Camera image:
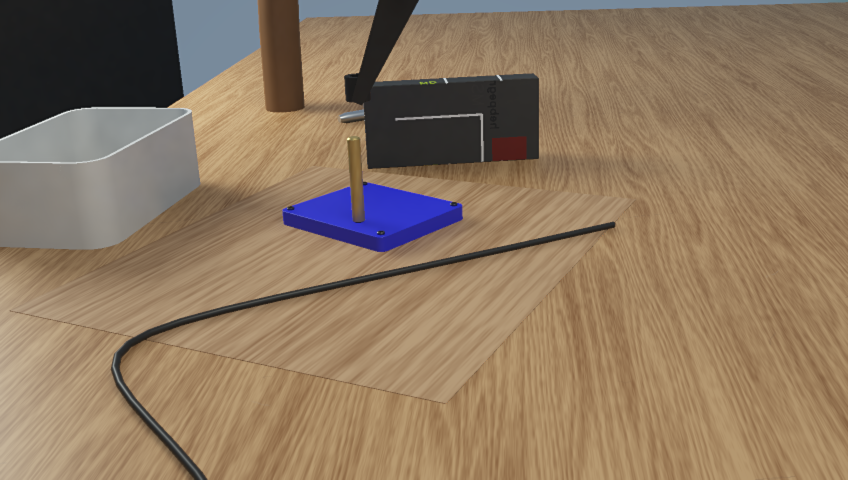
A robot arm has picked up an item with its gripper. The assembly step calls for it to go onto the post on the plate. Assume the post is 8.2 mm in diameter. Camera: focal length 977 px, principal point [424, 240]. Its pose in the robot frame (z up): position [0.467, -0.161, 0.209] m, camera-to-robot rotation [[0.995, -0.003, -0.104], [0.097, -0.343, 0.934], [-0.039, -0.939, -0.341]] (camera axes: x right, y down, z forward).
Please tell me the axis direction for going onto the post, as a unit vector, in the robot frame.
[0.00, 0.00, -1.00]

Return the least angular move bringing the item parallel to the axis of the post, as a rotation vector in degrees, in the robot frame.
[0, 0, 0]

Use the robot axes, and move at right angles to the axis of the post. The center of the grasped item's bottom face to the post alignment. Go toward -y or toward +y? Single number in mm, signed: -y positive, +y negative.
1

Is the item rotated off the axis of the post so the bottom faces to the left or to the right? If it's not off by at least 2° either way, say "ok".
ok

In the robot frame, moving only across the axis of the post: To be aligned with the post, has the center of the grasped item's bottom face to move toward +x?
no

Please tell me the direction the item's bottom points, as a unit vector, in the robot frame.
[0.00, 0.00, -1.00]
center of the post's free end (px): [353, 137]
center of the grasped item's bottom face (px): [358, 100]
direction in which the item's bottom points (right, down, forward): [0.04, 0.94, 0.34]
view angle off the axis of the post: 76°
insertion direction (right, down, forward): [0.04, 0.94, 0.34]
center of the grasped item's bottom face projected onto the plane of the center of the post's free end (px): [360, 136]
